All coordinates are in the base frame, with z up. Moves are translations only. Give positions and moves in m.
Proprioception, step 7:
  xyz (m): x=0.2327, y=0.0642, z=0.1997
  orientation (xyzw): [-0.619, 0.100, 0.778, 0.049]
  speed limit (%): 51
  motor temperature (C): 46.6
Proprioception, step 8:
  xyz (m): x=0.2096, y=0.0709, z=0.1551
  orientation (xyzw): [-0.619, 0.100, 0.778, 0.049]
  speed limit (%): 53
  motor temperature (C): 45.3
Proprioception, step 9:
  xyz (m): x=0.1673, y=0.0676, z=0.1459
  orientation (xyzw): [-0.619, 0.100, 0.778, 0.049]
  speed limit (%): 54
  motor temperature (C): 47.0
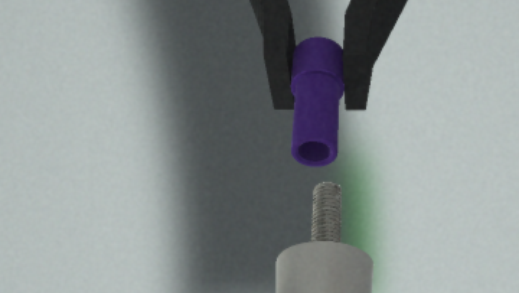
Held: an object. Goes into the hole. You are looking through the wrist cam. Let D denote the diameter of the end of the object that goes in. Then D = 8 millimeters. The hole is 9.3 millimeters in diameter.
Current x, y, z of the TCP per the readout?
x=0.1673, y=0.0676, z=0.1459
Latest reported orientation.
[-0.619, 0.100, 0.778, 0.049]
